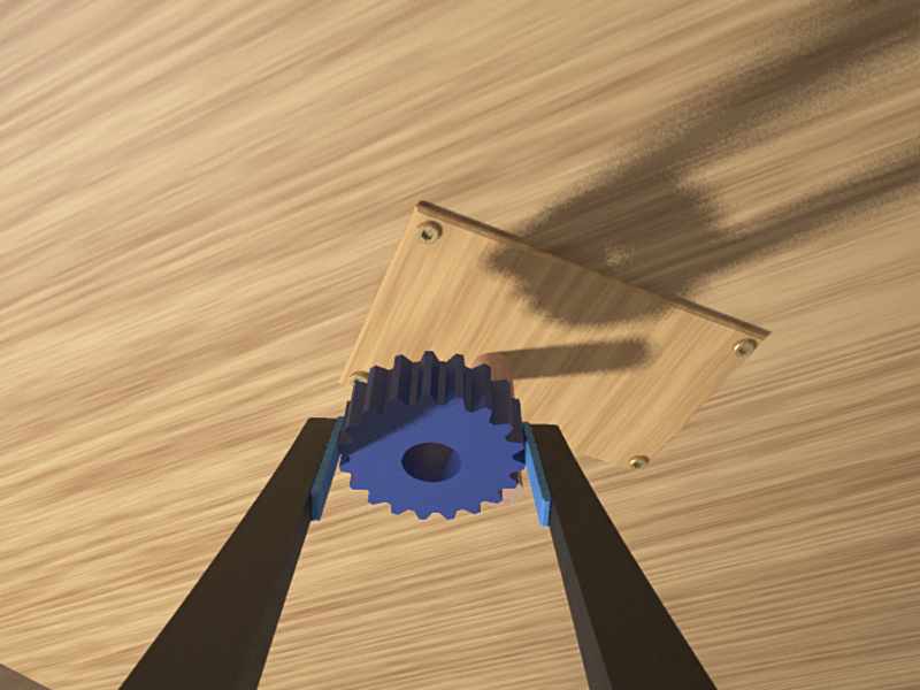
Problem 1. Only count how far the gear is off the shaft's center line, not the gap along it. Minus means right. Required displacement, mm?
-16 mm
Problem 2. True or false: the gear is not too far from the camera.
True
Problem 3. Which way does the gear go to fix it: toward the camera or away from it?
Away from the camera, 30 mm.
